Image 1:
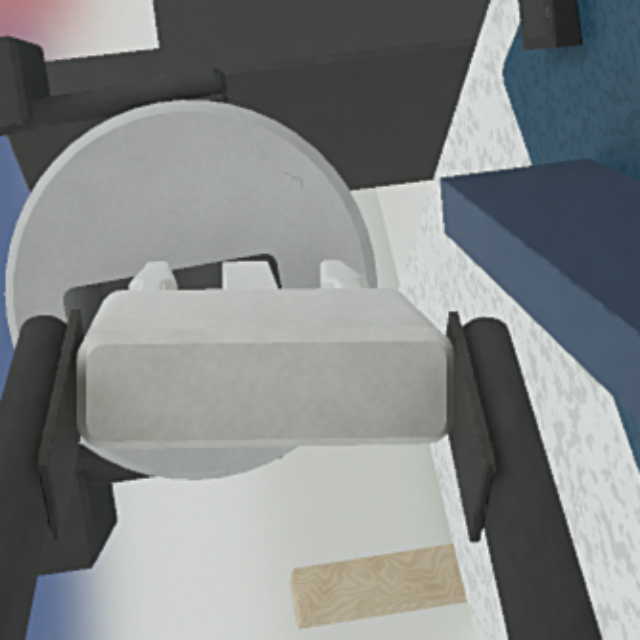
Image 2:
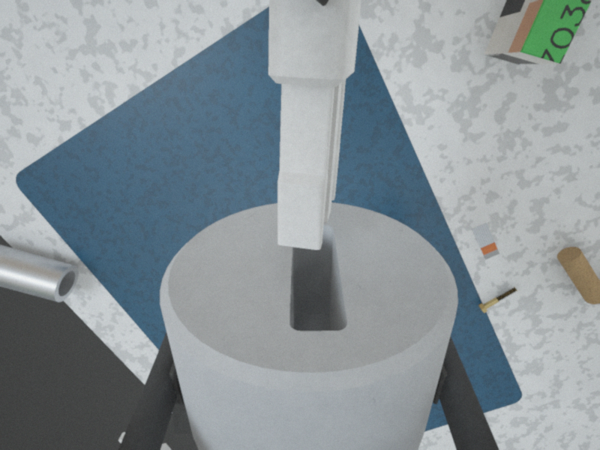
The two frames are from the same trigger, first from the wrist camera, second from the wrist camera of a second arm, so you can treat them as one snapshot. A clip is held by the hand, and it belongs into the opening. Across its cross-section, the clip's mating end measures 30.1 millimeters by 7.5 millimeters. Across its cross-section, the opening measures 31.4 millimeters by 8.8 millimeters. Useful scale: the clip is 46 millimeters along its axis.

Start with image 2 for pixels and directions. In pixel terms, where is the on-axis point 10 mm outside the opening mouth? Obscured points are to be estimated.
[316, 220]
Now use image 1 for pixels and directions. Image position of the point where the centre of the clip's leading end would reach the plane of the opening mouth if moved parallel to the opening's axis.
[246, 283]
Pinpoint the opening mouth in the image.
[172, 301]
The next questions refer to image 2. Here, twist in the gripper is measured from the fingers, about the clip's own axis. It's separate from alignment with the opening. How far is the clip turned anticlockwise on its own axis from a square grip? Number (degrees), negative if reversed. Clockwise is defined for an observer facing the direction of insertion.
+0.1
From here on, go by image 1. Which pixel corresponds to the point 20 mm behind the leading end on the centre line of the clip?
[252, 322]
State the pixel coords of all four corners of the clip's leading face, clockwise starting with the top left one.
[147, 261], [342, 260], [343, 315], [146, 317]
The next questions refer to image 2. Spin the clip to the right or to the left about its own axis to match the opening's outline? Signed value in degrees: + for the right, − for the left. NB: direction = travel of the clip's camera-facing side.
+10.2
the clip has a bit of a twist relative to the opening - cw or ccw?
cw
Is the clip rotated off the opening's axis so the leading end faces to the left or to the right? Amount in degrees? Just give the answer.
left, 2.8 degrees
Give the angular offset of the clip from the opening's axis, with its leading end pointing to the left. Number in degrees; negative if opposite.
+2.8
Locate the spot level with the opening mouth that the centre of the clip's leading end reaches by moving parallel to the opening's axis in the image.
[310, 236]
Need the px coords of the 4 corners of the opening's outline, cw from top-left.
[293, 225], [332, 225], [348, 330], [288, 331]
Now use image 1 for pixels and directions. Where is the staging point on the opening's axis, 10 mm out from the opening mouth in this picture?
[163, 314]
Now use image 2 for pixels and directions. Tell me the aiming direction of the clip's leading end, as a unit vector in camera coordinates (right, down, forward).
[-0.05, 0.91, 0.42]
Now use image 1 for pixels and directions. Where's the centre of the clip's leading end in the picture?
[245, 288]
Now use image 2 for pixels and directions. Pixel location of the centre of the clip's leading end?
[310, 216]
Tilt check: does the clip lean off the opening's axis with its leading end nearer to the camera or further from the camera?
nearer
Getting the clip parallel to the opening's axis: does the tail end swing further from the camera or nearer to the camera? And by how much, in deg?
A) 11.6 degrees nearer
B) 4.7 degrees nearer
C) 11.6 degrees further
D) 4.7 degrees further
B
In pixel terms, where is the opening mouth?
[315, 267]
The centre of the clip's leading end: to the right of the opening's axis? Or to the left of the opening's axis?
left
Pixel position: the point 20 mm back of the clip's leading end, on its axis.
[317, 116]
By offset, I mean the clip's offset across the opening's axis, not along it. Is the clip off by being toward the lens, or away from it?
Away from the lens, 11 mm.
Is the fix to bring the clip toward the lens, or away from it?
Toward the lens, 11 mm.
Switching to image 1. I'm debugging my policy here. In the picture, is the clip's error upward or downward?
Upward
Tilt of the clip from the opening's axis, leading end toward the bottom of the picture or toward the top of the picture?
up
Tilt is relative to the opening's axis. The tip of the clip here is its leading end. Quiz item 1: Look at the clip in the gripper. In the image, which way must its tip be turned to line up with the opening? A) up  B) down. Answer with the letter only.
B
